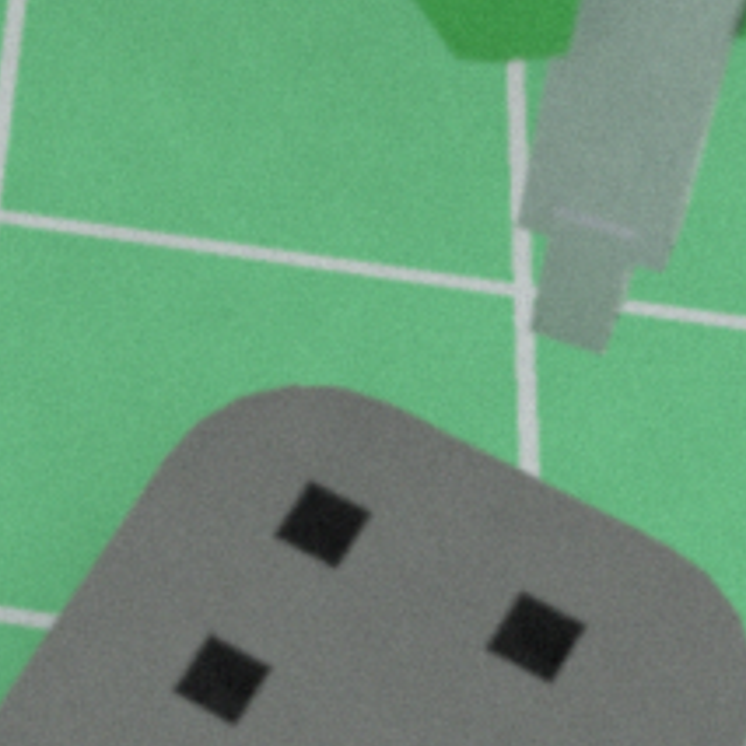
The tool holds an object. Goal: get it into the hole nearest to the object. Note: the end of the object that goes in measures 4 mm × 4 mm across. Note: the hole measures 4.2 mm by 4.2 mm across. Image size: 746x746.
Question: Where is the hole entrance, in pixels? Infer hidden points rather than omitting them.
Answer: (536, 637)
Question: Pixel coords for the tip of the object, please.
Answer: (577, 314)
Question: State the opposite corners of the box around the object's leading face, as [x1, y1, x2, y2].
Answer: [527, 270, 627, 358]
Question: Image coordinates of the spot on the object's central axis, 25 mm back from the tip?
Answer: (643, 39)
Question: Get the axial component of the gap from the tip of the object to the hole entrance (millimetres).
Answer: 41.9 mm
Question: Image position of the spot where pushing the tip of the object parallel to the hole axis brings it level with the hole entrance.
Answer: (546, 621)
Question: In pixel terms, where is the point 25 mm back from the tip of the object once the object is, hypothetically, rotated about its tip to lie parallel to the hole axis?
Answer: (602, 63)
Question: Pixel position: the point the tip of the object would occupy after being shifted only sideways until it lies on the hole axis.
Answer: (565, 332)
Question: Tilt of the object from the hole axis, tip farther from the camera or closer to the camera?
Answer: closer
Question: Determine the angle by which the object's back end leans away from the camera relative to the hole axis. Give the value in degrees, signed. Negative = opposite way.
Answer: 3
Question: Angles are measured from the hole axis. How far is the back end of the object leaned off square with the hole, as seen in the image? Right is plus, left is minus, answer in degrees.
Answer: 4°
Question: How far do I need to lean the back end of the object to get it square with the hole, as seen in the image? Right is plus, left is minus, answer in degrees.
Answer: -4°
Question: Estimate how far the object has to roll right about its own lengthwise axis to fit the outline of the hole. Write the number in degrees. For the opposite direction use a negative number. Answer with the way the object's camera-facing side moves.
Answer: -10
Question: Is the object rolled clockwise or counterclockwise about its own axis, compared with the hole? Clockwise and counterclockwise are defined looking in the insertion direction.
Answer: counterclockwise
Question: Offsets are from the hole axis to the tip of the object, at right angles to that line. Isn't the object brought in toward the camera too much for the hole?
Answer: No
